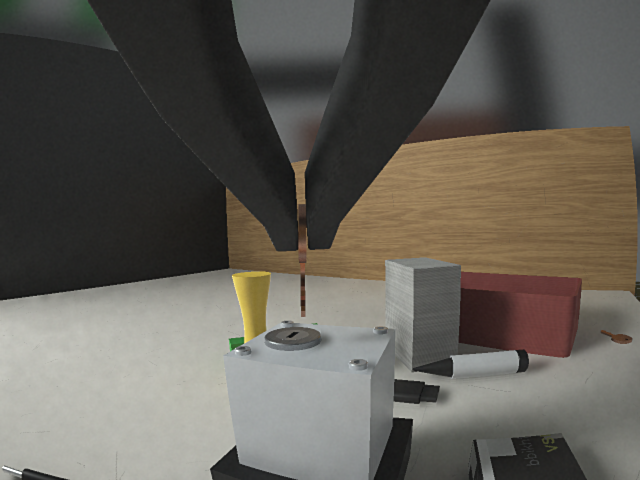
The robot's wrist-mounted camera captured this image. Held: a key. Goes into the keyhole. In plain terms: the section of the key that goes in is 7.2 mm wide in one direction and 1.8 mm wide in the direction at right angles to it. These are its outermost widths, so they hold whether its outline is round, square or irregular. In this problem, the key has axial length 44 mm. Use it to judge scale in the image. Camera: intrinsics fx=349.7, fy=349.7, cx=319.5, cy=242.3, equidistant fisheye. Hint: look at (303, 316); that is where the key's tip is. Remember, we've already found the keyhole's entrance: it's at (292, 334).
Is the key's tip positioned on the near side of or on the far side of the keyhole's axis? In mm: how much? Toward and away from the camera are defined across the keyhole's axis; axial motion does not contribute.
near side, 2.2 mm

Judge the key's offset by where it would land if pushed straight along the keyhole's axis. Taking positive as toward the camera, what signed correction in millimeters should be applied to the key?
-2.2 mm

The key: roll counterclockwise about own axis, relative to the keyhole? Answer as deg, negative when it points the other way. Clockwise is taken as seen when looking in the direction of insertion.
24

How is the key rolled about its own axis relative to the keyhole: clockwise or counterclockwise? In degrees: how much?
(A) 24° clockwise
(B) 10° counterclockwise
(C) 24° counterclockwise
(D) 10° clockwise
C

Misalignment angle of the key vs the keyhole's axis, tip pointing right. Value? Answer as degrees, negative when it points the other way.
-2
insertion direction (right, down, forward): [0.04, 1.00, 0.05]
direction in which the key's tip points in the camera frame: [0.00, 1.00, 0.06]
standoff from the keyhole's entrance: 8.4 mm
